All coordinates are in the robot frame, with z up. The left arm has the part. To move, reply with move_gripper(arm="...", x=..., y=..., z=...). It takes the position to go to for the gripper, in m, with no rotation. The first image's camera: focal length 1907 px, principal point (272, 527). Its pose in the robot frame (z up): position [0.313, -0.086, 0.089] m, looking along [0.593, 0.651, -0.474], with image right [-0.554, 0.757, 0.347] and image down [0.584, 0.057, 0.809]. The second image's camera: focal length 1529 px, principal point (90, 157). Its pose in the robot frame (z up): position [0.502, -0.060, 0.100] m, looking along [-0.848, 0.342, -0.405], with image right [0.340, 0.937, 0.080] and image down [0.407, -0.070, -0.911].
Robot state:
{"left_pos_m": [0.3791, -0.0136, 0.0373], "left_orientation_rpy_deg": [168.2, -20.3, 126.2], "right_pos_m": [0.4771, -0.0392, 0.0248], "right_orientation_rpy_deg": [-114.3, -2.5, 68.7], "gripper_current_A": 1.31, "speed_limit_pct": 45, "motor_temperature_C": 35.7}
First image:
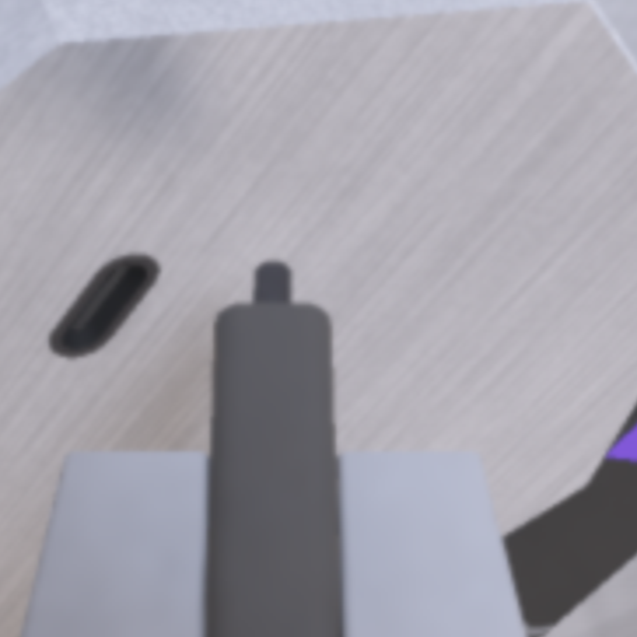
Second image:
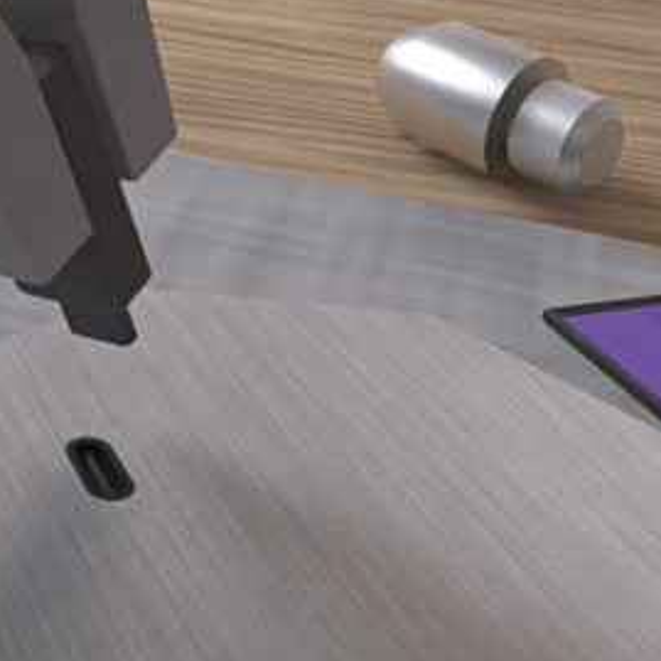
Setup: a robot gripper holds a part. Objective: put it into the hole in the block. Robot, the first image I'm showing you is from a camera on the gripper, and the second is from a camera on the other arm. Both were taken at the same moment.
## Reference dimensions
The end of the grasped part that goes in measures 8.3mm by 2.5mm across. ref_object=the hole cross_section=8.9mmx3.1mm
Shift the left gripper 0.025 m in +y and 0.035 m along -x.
move_gripper(arm="left", x=0.3441, y=0.0114, z=0.0373)
